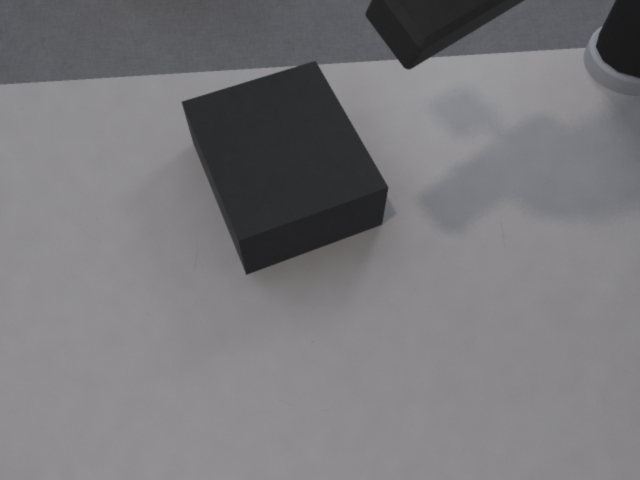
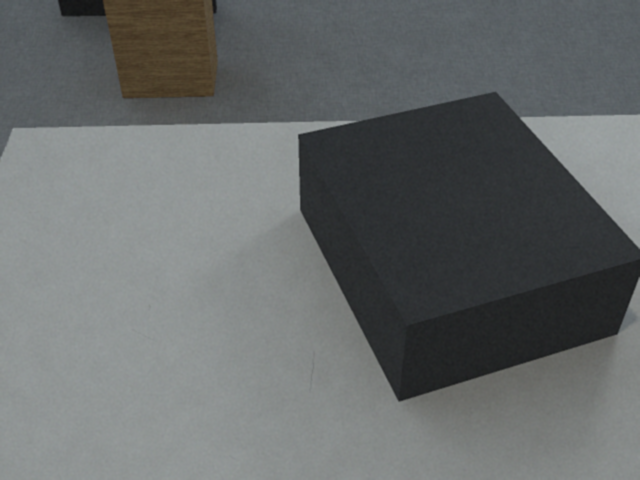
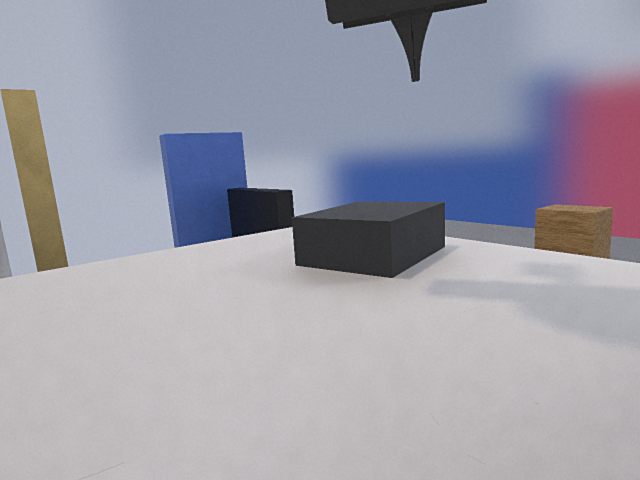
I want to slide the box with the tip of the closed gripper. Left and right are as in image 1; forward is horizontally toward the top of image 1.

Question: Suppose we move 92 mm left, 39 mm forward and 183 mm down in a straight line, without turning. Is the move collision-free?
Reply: No
